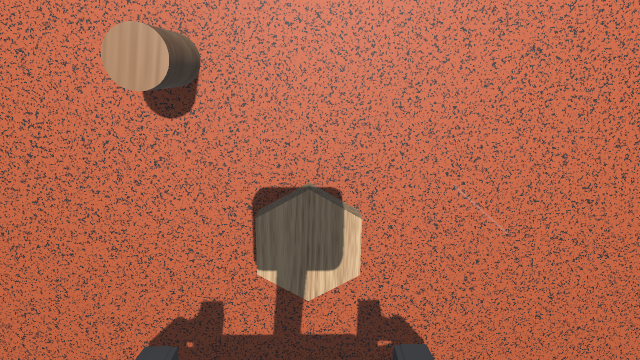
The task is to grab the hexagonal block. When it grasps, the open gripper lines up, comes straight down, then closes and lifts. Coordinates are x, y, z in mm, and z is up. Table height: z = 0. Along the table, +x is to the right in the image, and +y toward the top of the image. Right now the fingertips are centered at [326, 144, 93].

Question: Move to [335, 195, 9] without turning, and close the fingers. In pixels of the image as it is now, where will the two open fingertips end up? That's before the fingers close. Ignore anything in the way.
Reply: [239, 165] and [384, 165]

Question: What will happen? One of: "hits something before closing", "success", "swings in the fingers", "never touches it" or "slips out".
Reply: never touches it

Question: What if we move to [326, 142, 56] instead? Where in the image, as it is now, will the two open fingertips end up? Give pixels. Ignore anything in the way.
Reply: [206, 305] and [377, 304]
